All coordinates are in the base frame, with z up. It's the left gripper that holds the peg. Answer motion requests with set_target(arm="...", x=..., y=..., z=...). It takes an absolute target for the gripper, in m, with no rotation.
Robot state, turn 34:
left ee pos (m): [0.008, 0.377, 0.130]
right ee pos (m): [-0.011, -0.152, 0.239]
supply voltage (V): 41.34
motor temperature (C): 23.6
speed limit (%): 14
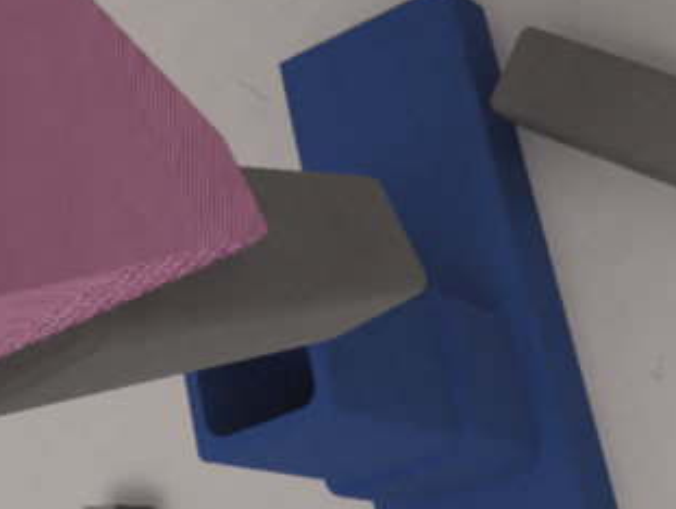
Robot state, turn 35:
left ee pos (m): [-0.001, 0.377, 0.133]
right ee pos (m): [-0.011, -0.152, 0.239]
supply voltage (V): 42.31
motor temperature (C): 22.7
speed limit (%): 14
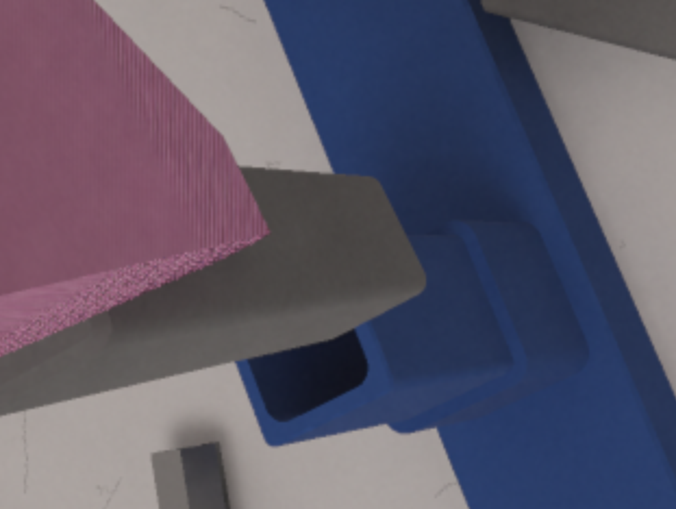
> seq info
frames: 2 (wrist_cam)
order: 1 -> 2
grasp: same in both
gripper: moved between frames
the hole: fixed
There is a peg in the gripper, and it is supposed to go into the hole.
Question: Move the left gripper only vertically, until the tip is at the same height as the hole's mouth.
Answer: set_target(arm="left", x=-0.001, y=0.377, z=0.120)
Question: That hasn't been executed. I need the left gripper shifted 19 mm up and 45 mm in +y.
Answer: set_target(arm="left", x=-0.001, y=0.422, z=0.152)
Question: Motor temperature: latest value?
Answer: 22.7 C
